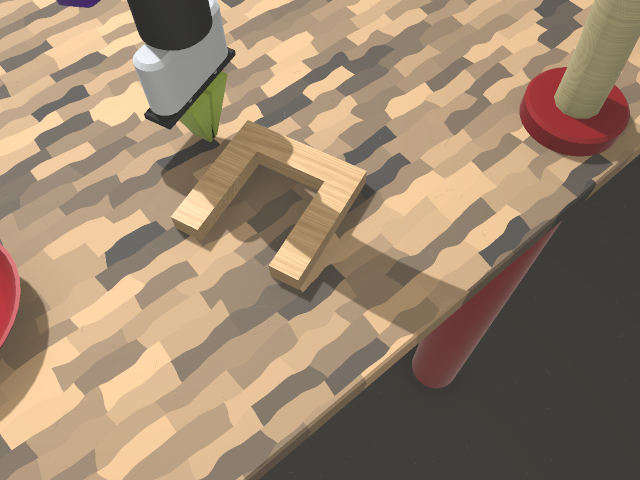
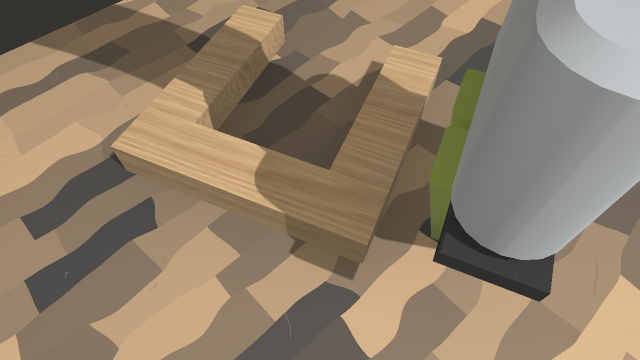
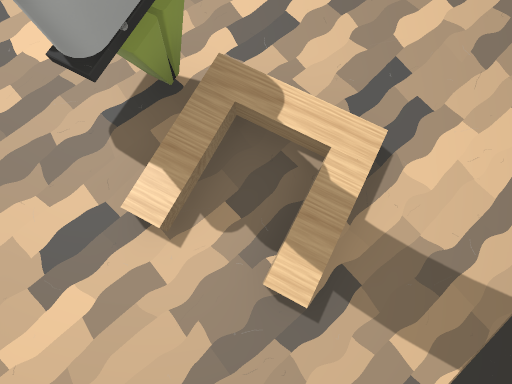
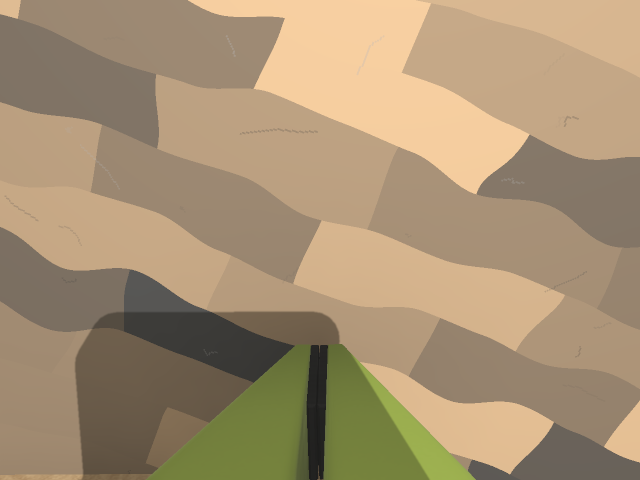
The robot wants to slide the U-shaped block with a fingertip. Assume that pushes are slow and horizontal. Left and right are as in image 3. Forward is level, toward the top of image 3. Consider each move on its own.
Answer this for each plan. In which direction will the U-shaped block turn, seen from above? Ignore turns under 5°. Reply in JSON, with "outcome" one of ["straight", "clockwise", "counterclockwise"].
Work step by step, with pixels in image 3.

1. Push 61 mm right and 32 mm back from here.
Center of mass: (265, 158)
Path: (164, 74) to (255, 118)
Looking along the push, its line passes 23 mm left of the center of mass.
Pushing on the left turns it clockwise.
Answer: {"outcome": "clockwise"}

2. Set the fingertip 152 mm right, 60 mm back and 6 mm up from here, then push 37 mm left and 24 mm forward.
Center of mass: (265, 158)
Path: (406, 156) to (342, 119)
Looking along the push, its line passes 47 mm right of the center of mass.
Pushing on the right turns it counterclockwise.
Answer: {"outcome": "counterclockwise"}
